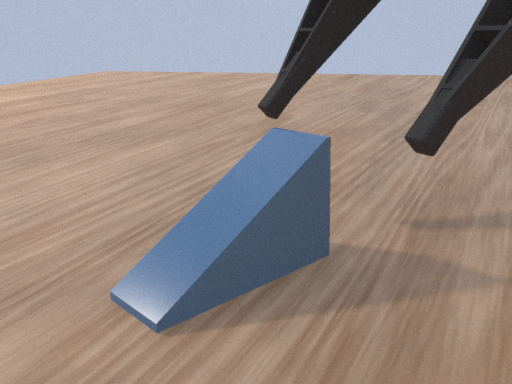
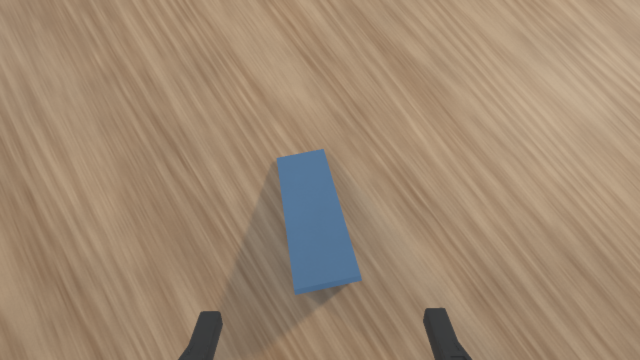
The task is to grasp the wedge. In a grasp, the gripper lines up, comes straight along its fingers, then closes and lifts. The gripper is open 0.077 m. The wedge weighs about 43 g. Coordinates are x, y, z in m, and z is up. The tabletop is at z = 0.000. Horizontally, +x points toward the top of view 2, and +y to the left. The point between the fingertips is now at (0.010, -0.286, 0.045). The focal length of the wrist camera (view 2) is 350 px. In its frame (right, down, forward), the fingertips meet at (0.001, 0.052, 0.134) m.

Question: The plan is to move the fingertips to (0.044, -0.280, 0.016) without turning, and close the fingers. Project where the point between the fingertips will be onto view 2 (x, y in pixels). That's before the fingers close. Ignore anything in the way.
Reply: (309, 236)

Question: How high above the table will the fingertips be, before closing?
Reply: 0.016 m

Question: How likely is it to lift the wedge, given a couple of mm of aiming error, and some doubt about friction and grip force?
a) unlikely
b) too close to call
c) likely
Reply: c

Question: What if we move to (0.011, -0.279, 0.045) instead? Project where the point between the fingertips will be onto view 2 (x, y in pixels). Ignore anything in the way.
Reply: (304, 311)

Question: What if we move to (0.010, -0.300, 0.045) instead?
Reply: (358, 316)

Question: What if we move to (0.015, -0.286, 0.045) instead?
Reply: (322, 300)

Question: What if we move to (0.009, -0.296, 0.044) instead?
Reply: (348, 317)
